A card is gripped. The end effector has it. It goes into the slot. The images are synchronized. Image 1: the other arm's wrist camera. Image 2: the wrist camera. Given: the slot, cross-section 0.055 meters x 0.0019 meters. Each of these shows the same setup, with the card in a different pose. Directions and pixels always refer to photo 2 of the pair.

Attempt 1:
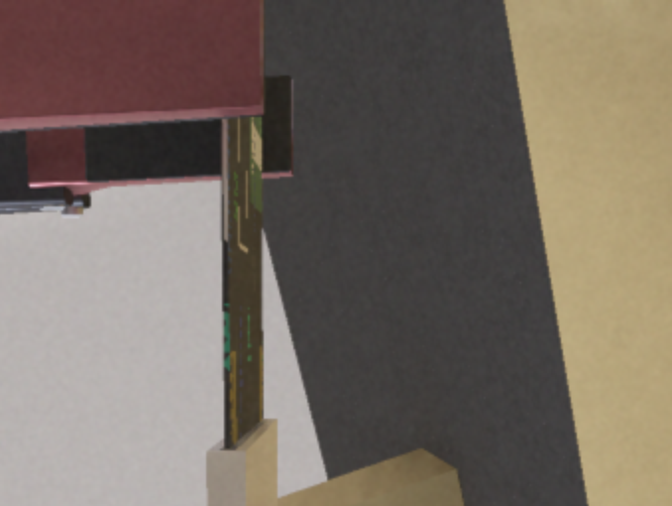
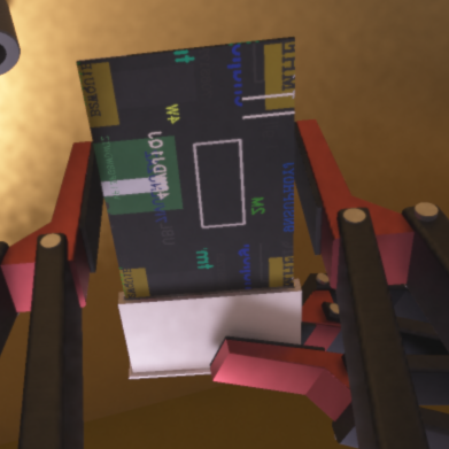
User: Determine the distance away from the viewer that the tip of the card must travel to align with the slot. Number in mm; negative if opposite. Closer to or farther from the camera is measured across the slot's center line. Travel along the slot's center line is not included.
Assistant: 0.0
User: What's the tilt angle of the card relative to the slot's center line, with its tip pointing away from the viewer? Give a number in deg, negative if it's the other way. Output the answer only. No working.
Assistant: 0
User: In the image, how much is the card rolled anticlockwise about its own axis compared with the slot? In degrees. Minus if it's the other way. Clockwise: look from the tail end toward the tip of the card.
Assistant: 0
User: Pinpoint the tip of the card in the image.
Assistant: (208, 291)
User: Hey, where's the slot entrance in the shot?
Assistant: (208, 291)
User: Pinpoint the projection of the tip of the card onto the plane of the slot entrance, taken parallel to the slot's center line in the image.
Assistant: (208, 291)

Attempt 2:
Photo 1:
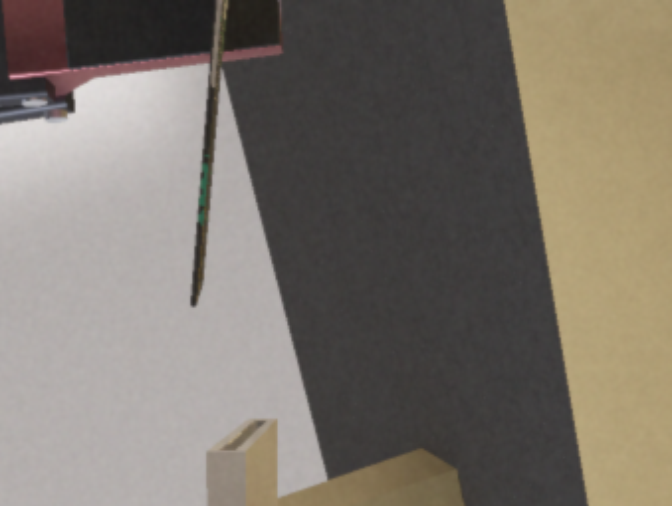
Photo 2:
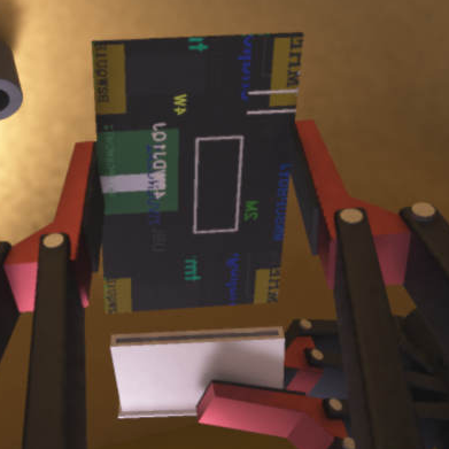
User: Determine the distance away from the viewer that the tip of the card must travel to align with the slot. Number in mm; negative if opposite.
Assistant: 7.6
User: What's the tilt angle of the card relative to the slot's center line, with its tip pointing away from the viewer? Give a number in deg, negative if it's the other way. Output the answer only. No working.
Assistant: -7
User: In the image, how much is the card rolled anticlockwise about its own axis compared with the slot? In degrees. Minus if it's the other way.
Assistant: 7
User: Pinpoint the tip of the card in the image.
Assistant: (191, 307)
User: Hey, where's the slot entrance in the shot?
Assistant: (196, 336)
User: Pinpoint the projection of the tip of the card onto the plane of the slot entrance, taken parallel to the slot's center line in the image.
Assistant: (195, 354)

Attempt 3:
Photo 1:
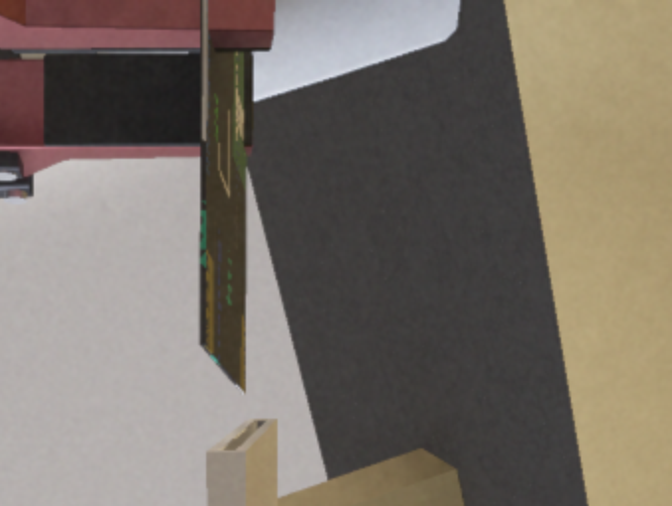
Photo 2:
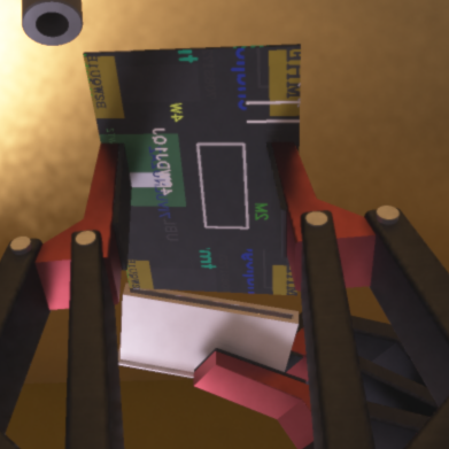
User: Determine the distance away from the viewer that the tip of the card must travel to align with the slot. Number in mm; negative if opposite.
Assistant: 3.3
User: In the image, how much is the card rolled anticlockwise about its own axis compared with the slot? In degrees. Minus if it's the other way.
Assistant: 0
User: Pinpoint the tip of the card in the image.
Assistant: (211, 291)
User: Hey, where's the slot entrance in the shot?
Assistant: (210, 302)
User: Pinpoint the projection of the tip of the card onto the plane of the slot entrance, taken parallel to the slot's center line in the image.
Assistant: (208, 310)

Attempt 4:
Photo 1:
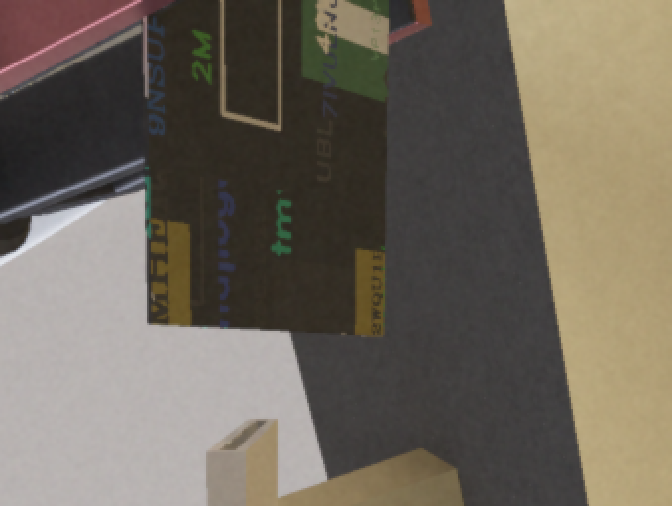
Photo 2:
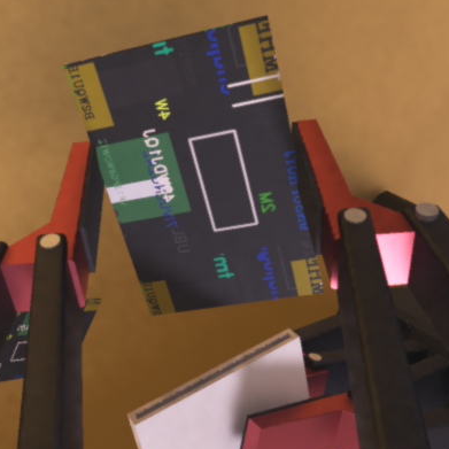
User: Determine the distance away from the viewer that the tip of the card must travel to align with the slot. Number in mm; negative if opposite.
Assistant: -11.2
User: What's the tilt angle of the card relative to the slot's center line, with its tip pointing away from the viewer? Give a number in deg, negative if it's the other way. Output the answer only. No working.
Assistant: 1
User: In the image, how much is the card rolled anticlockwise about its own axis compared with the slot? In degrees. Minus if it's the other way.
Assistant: -34
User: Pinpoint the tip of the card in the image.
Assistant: (234, 304)
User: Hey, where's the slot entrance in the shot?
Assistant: (216, 374)
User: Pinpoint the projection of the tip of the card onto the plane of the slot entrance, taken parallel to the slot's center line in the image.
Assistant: (243, 343)

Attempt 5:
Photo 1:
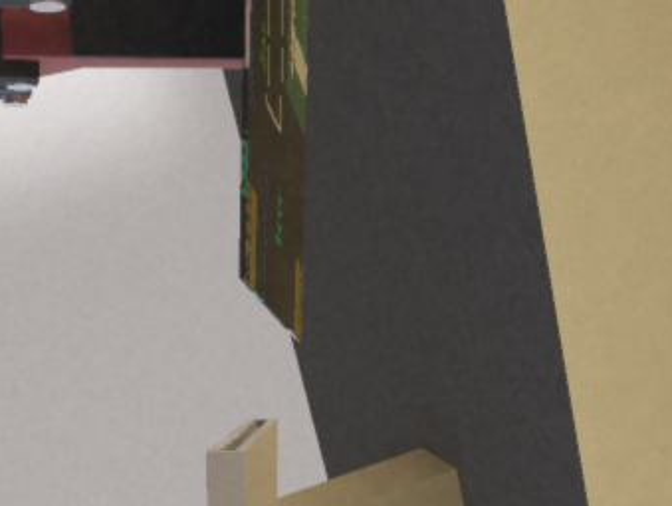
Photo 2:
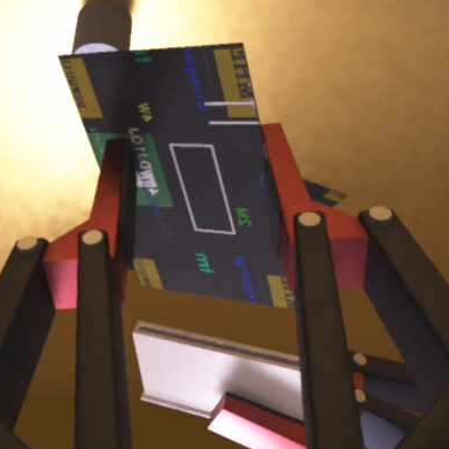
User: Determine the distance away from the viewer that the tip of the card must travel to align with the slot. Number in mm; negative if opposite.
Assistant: -4.3
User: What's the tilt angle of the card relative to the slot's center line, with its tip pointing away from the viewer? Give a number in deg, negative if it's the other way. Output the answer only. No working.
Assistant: -4
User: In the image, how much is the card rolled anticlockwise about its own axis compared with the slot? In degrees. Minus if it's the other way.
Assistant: -5
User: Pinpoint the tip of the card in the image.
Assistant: (215, 296)
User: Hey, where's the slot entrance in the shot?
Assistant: (217, 345)
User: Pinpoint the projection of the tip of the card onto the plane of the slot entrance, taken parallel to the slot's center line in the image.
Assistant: (219, 334)

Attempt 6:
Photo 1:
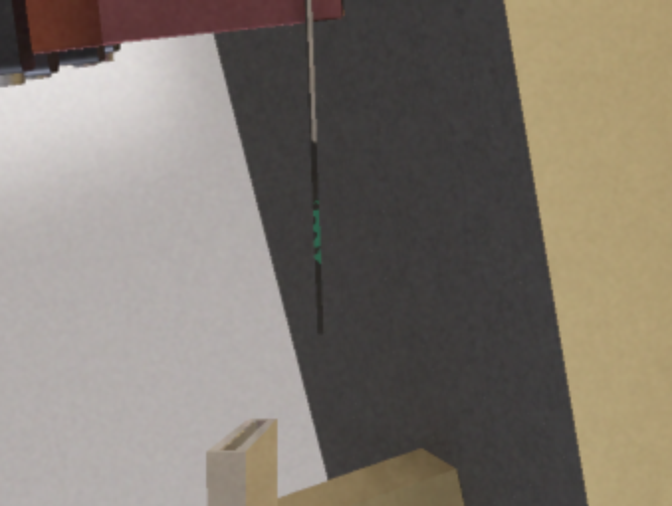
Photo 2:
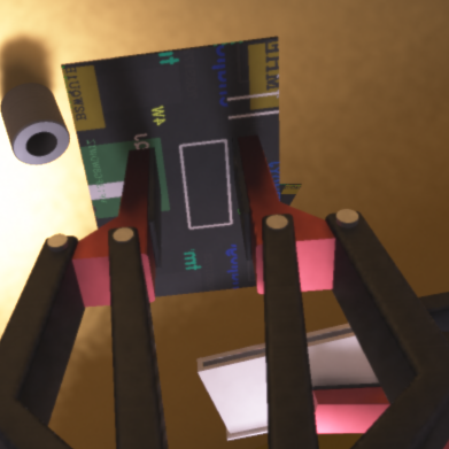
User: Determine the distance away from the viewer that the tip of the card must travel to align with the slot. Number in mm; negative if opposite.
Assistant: -15.1
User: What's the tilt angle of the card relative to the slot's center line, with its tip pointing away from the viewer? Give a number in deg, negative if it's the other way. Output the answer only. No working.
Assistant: 5
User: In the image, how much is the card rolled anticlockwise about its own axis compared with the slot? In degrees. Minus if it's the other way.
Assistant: 2
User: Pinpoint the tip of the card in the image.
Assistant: (196, 292)
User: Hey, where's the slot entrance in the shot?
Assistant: (284, 345)
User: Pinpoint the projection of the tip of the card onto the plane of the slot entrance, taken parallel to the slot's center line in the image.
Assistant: (217, 335)
